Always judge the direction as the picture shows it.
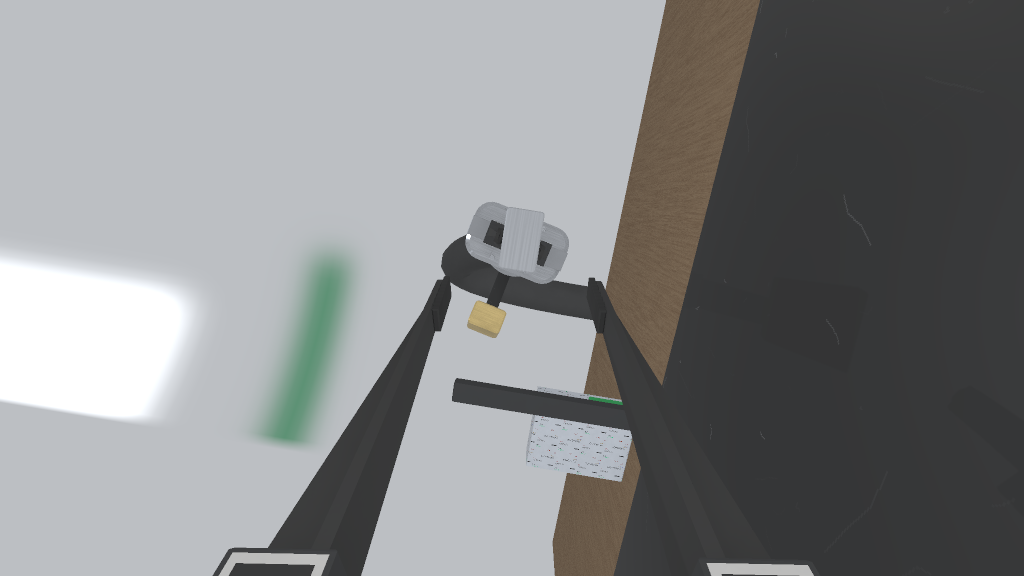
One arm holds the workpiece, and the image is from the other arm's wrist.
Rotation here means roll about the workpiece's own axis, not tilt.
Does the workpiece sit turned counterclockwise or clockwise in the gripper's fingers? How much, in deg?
Counterclockwise, 13.1°

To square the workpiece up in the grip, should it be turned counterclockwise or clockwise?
Clockwise

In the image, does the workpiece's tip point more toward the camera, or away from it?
Toward
